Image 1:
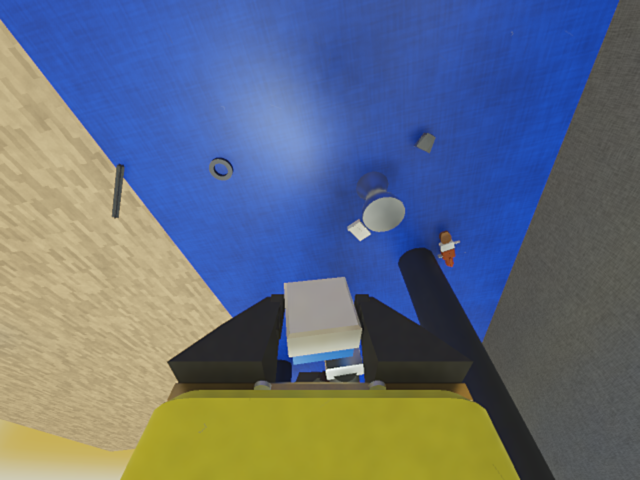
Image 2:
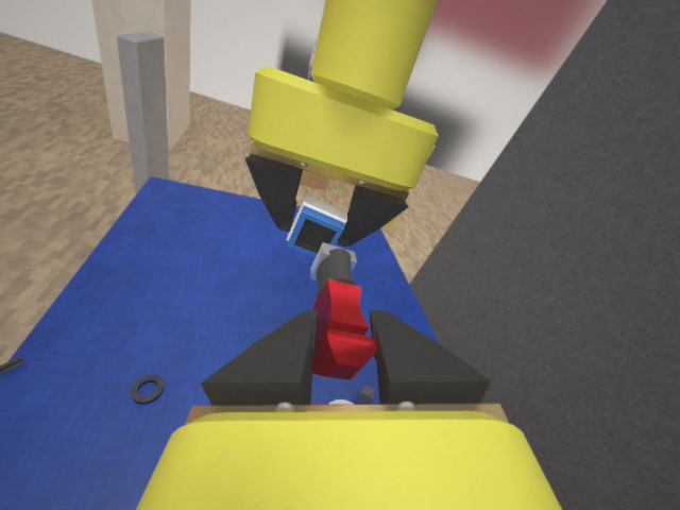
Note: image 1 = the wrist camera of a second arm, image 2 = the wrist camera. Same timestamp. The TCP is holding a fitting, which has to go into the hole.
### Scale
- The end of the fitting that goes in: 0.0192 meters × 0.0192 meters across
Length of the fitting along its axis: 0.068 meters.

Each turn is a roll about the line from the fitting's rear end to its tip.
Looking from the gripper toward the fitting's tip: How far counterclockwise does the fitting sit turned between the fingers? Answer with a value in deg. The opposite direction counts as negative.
-24

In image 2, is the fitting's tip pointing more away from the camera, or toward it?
Away
